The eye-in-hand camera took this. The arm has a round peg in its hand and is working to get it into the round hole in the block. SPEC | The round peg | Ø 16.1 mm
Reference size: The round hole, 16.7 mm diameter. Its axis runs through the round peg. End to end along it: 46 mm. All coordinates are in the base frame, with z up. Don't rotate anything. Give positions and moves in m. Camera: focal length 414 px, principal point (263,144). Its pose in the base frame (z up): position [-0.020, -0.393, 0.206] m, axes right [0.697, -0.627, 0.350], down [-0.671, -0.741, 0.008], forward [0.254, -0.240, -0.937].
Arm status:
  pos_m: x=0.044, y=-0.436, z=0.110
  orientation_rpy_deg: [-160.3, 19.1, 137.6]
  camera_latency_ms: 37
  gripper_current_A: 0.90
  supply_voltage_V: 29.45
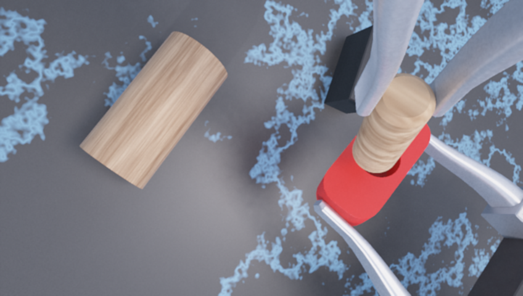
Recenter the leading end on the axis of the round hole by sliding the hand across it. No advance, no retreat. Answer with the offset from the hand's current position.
x=0.005, y=-0.002, z=0.001
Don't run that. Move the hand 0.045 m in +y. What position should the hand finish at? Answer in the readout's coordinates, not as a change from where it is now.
x=0.044, y=-0.391, z=0.110
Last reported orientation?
[-160.3, 19.1, 137.6]
